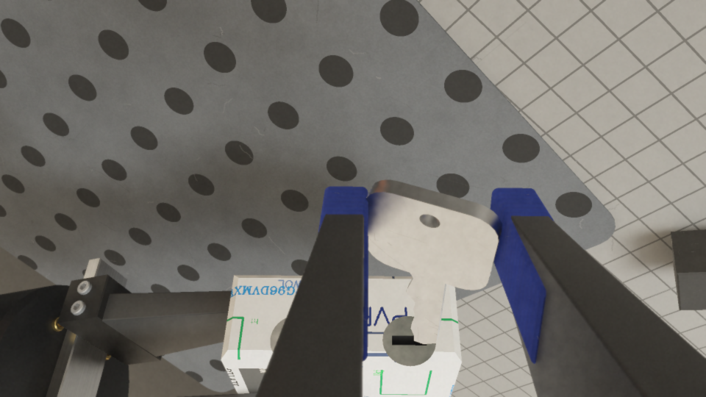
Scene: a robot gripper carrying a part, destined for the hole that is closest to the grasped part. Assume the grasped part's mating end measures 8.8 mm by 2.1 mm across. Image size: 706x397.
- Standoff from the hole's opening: 11.9 mm
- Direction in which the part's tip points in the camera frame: [0.05, 0.61, 0.79]
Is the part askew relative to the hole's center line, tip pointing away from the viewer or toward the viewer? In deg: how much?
0°
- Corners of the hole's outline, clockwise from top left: (391, 335), (426, 335), (426, 345), (392, 345)
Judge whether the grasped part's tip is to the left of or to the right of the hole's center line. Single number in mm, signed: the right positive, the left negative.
2.8
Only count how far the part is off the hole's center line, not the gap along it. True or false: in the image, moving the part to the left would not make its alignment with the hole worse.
True
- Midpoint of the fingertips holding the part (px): (428, 217)
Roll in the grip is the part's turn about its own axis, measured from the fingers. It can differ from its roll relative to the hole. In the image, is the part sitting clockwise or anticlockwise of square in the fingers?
clockwise
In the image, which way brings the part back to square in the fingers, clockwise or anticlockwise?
anticlockwise
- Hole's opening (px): (409, 340)
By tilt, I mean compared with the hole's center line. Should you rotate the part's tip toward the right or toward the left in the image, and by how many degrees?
Toward the left, 2°
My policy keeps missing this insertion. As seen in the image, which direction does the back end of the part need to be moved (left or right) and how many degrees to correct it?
Right, 2 degrees
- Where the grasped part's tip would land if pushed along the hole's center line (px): (417, 356)
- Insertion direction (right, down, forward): [0.02, 0.60, 0.80]
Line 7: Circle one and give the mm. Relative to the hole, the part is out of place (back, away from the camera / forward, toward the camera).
Forward, toward the camera, 4.3 mm
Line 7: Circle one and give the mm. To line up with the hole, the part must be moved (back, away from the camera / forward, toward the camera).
Back, away from the camera, 4.3 mm
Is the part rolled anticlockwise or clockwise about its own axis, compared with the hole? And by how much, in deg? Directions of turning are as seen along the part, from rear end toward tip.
Clockwise, 21°
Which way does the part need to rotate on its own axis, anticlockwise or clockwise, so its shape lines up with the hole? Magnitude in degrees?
Anticlockwise, 21°
